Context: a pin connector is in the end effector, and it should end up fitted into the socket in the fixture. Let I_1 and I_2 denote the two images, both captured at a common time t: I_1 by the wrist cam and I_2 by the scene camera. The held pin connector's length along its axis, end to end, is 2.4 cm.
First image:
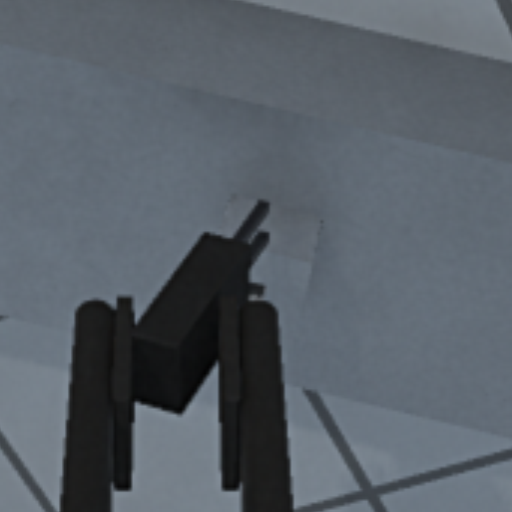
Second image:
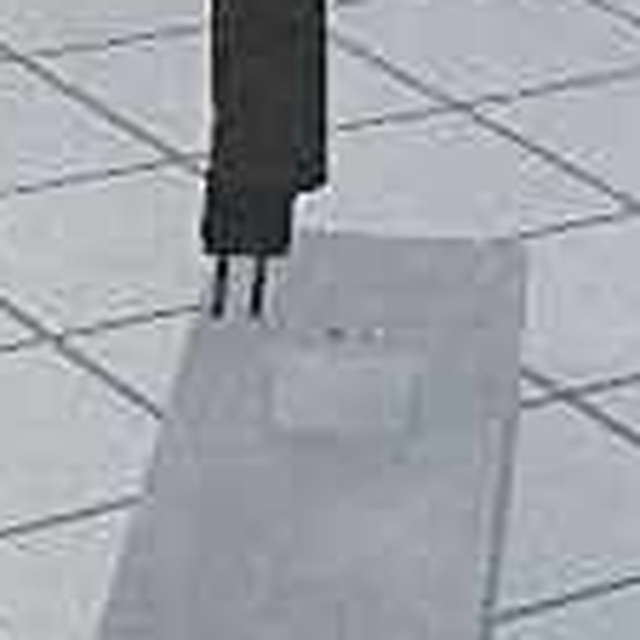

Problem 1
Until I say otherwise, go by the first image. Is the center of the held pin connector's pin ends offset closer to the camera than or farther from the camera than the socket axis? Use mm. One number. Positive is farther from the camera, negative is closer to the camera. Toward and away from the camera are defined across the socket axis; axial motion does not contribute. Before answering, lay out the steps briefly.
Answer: The first image: tip at (264, 220), socket at (252, 305)
The second image: tip at (235, 314), socket at (351, 332)
Let g be the gap along the axis, d the offset away from the first image's camera, and s the offset to the right in the first image
s ≈ -0.9 mm
In the first image it looks -8.0 mm out along the axis: 0.59 g + 0.81 d = -8.0
In the second image it looks 1.4 mm out along the axis: 0.92 g - 0.04 d + 0.4 s = 1.4
Solving: g = 1.4 mm, d = -10.9 mm
Answer: -10.9
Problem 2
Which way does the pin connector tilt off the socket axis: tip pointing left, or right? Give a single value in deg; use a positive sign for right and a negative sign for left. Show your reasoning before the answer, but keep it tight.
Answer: Tip at (264, 220)
20 mm back along its center line: (174, 347)
If it were straight, that would be at (230, 346)
The difference has a component of 54.1 px left
At about 11.76 px/mm, that's 54.1 / 11.76 = 4.6 mm
Its back end leans asin(4.6 / 20) = 13° that way, so its tip points right
Answer: 13
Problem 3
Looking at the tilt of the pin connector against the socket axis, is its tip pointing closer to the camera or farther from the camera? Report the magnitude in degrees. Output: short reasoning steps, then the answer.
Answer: Tip at (264, 220)
20 mm back along its center line: (174, 347)
If it were straight, that would be at (230, 346)
The difference has a component of 19.5 px farther from the camera
At about 9.24 px/mm, that's 19.5 / 9.24 = 2.1 mm
Its back end leans asin(2.1 / 20) = 6° that way, so its tip points closer to the camera
Answer: Closer, 6°
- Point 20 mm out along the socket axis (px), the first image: (218, 433)
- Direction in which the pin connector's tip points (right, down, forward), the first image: [0.42, -0.59, 0.69]
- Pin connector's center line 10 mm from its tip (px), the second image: (245, 230)
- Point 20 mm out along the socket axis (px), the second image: (358, 139)
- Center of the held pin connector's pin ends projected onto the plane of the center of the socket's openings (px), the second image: (235, 328)
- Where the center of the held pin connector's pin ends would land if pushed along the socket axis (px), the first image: (267, 212)
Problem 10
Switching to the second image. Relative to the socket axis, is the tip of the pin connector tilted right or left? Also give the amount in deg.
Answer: Left, 5°
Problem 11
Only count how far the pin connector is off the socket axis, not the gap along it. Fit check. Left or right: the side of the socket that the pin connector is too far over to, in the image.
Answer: Left
